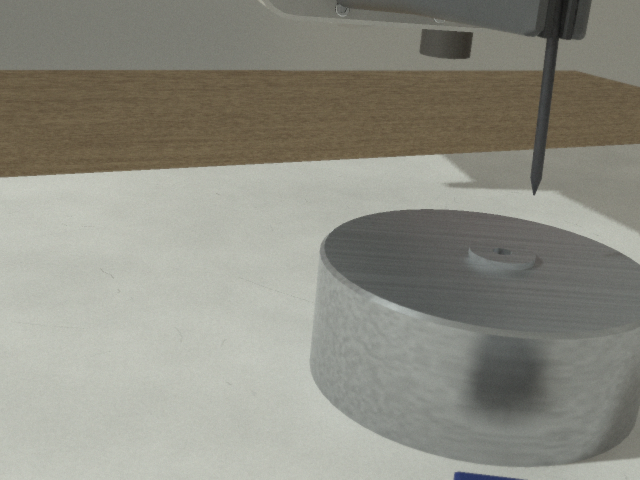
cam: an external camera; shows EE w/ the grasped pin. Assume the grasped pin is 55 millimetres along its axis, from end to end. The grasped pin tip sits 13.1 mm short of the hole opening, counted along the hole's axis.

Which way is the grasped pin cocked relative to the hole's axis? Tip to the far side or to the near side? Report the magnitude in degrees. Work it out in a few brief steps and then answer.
Tip at (534, 195)
30 mm back along its center line: (551, 53)
If it were straight, that would be at (558, 55)
The difference has a component of 1.5 px to the far side
At about 0.55 px/mm, that's 1.5 / 0.55 = 2.7 mm
Its rear end leans asin(2.7 / 30) = 5° that way, so its tip points to the near side
So: 5 deg to the near side
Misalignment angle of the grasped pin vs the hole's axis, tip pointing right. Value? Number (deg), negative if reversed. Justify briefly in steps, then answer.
Tip at (534, 195)
30 mm back along its center line: (551, 53)
If it were straight, that would be at (558, 55)
The difference has a component of 7.3 px left
At about 4.98 px/mm, that's 7.3 / 4.98 = 1.5 mm
Its rear end leans asin(1.5 / 30) = 3° that way, so its tip points right
So: 3
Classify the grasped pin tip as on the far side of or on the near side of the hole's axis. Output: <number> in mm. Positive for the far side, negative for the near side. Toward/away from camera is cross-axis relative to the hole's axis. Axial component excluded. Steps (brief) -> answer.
Tip at (534, 195), hole at (502, 251)
Gap along the axis ≈ 13.1 mm
Pushed straight in, it lands at (524, 252)
Its miss has a component of 2.9 px to the far side
Scale that way ≈ 1.46 px/mm
Offset = 2.9 / 1.46 = 2.0 mm
So: 2.0
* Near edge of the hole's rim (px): (501, 254)
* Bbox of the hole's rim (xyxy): [492, 248, 512, 255]
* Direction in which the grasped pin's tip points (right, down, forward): [-0.06, 0.97, 0.24]
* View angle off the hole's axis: 71 deg
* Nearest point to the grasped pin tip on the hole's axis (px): (511, 194)
